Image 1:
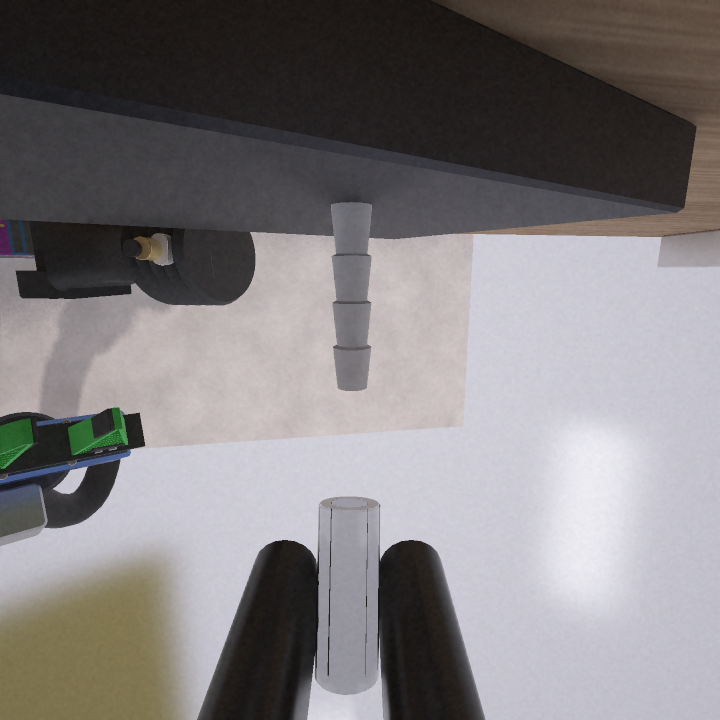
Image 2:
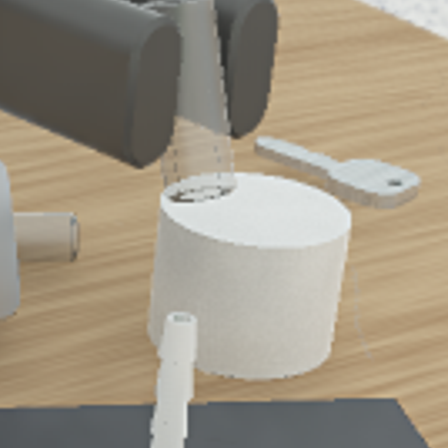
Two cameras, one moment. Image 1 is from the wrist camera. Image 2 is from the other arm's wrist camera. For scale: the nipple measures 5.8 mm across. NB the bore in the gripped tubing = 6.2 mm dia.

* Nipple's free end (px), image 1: [352, 387]
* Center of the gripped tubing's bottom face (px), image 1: [349, 502]
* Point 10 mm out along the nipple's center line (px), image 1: [352, 448]
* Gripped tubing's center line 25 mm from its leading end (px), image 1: [346, 661]
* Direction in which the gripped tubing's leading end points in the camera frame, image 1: [0.02, -1.00, 0.09]
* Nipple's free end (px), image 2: [181, 318]
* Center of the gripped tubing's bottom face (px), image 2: [201, 194]
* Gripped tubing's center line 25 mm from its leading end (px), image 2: [178, 14]
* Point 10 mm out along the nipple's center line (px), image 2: [188, 256]
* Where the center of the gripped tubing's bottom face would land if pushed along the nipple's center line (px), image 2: [186, 322]
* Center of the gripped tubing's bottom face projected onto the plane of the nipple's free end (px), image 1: [348, 384]
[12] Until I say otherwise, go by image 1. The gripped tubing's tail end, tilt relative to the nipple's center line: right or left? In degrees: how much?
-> Left, 1 degree
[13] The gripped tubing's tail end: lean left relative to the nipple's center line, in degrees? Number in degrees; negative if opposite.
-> +1
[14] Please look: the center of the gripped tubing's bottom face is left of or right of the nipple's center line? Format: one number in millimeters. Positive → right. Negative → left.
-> -1
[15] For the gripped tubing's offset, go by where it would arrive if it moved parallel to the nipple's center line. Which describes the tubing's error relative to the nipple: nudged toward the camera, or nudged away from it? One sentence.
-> It's nudged away from the camera.
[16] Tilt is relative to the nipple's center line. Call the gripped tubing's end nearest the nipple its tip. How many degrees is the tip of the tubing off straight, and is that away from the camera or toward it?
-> 17°, away from the camera
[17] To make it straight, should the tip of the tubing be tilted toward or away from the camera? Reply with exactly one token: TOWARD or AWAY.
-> TOWARD
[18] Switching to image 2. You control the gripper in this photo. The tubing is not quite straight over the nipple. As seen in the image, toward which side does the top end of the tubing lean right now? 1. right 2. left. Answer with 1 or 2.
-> 2
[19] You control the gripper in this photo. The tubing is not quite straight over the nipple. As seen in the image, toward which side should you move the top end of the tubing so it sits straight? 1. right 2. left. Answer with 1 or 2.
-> 1
